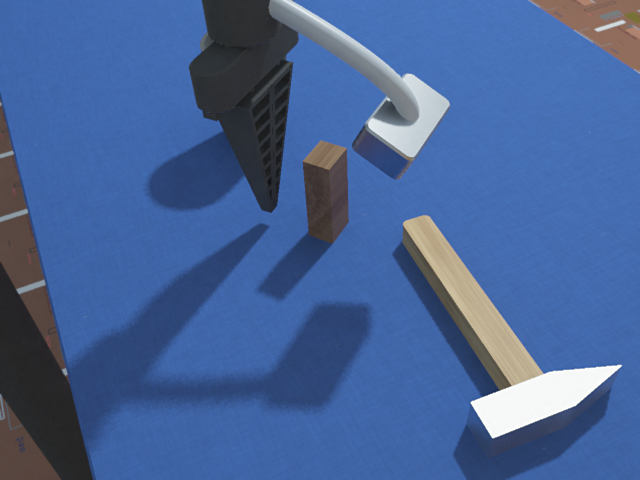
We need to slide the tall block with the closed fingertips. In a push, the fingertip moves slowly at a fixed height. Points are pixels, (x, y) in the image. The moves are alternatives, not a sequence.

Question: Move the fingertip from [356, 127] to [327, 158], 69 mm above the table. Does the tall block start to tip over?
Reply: Yes.

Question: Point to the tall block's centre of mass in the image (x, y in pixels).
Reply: [327, 193]

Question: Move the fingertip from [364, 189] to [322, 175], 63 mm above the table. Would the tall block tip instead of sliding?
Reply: Yes.
